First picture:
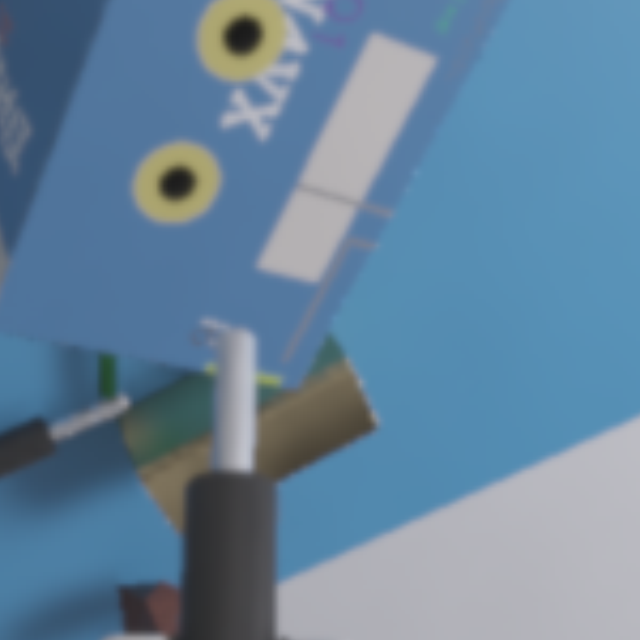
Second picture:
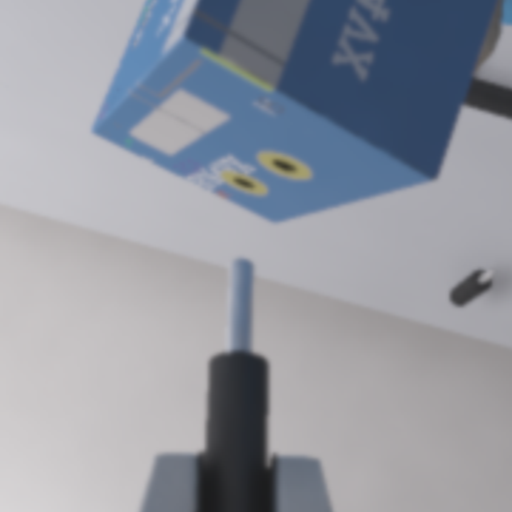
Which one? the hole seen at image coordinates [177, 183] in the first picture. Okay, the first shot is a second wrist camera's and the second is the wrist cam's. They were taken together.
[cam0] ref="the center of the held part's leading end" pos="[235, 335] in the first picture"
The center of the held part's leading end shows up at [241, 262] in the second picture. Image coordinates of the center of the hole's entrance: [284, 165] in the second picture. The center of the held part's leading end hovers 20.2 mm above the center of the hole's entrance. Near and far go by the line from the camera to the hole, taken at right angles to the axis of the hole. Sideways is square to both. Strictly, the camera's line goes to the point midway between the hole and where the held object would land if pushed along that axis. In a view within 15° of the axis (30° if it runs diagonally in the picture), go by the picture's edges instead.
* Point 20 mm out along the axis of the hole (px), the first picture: [230, 277]
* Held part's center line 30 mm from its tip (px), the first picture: [228, 607]
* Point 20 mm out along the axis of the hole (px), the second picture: [245, 271]
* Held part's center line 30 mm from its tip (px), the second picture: [236, 441]
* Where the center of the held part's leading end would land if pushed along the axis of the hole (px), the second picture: [283, 149]
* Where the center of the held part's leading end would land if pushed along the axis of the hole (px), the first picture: [182, 237]
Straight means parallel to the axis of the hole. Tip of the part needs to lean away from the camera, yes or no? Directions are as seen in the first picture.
Yes
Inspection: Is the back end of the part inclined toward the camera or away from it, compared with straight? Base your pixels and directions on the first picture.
The back end is inclined 12.0° away from the camera.
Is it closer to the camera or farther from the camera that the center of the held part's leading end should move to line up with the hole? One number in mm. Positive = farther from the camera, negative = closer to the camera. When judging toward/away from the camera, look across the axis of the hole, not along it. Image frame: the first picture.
-7
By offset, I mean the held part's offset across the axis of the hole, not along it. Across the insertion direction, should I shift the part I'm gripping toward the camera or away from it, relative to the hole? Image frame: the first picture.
I should shift it toward the camera.
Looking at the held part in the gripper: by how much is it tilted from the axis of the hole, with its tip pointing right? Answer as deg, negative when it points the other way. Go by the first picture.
24.5
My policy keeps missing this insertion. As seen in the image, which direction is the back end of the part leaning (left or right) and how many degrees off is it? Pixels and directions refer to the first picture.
Left, 24.5 degrees
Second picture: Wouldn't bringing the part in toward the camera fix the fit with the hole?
No
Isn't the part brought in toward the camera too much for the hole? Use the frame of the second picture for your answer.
Yes
